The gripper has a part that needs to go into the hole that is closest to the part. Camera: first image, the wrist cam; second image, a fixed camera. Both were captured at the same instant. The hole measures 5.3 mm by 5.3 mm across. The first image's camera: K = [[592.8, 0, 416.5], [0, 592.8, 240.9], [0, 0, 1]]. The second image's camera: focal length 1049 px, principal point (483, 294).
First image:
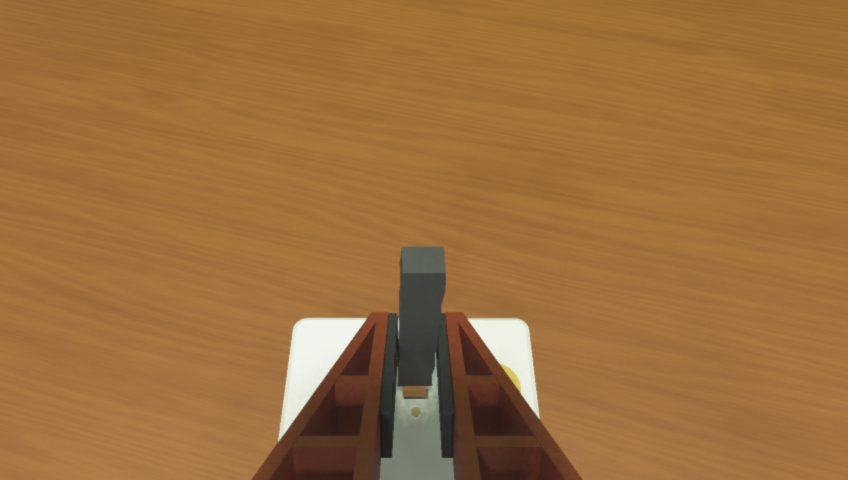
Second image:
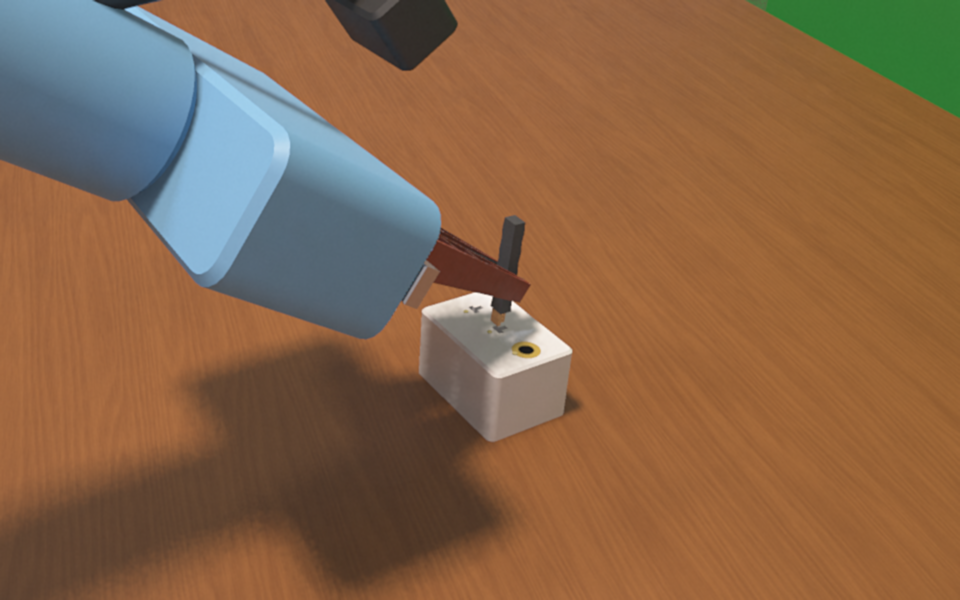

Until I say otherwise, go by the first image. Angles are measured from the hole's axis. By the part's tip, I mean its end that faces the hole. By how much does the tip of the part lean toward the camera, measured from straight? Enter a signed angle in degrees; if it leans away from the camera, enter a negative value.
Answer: 2°
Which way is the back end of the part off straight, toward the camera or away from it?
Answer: Away from the camera, by 2°.
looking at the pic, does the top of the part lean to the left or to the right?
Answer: right
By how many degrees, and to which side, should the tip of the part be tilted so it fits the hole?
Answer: 2° to the right
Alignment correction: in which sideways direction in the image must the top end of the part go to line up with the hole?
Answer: Left
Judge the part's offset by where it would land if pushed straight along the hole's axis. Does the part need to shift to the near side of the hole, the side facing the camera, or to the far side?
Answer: far
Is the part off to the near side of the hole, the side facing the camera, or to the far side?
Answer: near
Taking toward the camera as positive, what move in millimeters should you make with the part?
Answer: -1.1 mm
